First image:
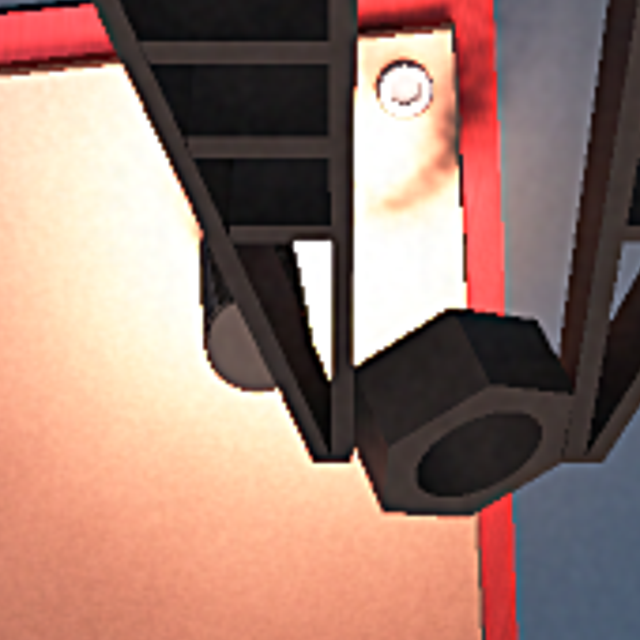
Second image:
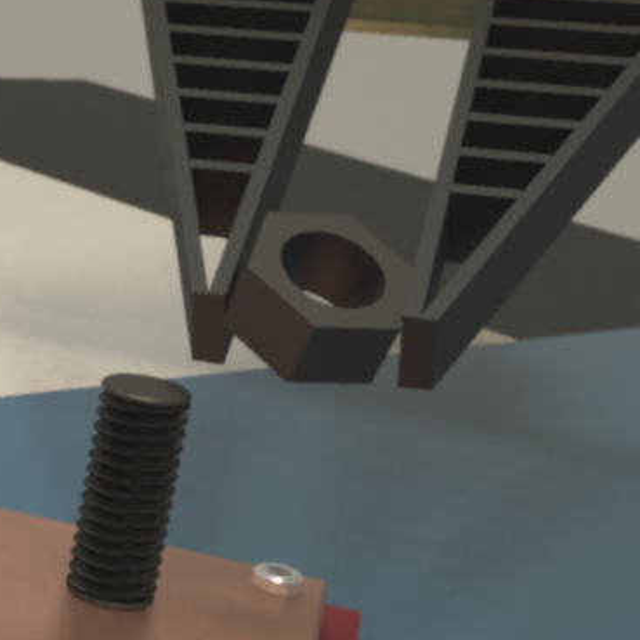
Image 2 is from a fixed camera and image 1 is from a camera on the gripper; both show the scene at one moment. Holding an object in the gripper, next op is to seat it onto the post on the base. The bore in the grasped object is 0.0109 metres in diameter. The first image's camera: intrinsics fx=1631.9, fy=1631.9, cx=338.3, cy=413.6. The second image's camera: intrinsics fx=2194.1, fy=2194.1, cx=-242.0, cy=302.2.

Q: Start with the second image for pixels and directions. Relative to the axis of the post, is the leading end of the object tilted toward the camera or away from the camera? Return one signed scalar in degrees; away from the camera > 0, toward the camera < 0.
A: 28.8
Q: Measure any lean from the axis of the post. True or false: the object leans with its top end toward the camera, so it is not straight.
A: True
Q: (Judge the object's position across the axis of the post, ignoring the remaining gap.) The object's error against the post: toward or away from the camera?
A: Toward
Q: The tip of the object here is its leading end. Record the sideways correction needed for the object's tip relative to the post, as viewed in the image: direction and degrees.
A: Right, 10.9°
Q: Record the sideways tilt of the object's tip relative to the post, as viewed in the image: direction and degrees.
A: Left, 10.9°
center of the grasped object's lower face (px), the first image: (440, 375)
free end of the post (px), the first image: (259, 344)
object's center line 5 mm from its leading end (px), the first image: (462, 422)
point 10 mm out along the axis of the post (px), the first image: (265, 393)
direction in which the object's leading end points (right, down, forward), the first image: [-0.33, -0.76, 0.56]
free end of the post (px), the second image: (147, 386)
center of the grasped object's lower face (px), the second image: (303, 327)
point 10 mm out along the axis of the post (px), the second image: (163, 295)
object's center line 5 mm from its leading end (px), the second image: (320, 293)
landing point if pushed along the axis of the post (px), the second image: (285, 415)
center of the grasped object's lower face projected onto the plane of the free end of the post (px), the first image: (423, 330)
